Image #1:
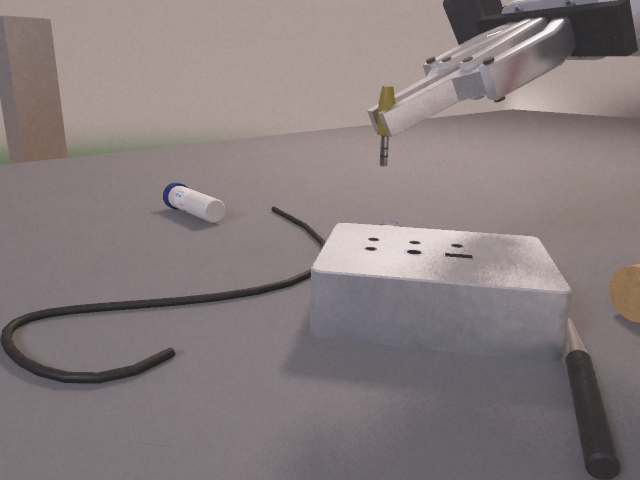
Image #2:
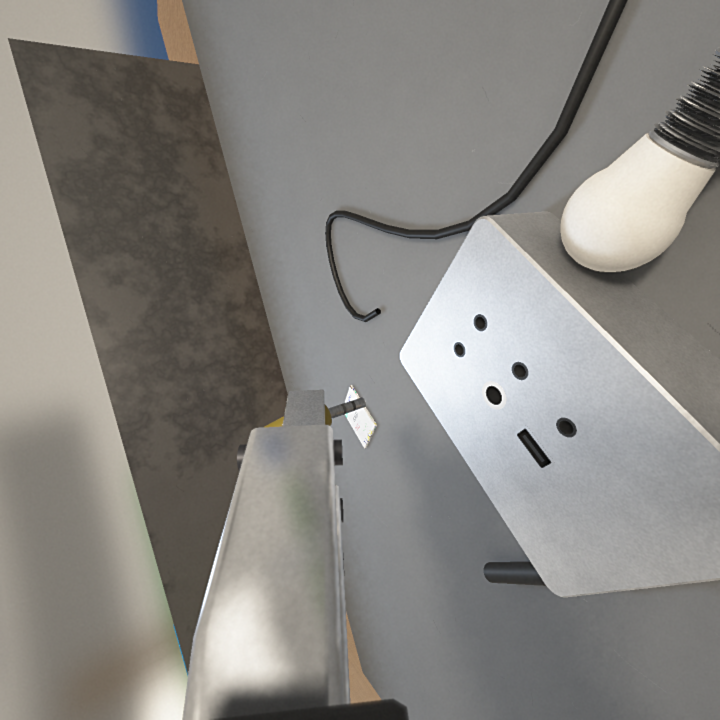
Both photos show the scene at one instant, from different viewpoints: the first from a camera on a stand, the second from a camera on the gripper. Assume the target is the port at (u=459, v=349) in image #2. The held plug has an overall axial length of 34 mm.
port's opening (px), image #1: [370, 248]
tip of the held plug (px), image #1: [383, 166]
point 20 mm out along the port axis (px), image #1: [373, 208]
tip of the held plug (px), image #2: [364, 401]
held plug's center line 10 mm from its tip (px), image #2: [337, 411]
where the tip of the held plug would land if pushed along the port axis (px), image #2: [456, 370]
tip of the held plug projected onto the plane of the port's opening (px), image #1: [378, 254]
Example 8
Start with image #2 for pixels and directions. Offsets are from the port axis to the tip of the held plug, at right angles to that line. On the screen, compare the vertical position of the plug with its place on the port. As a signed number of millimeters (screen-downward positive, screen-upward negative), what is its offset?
+7 mm
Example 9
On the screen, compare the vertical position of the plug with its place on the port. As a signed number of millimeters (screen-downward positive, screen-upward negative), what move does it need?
-7 mm
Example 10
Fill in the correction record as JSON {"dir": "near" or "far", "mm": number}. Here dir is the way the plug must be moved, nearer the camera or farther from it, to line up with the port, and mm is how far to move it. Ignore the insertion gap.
{"dir": "near", "mm": 5}
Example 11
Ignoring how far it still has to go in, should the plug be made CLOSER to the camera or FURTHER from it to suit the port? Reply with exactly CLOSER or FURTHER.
CLOSER
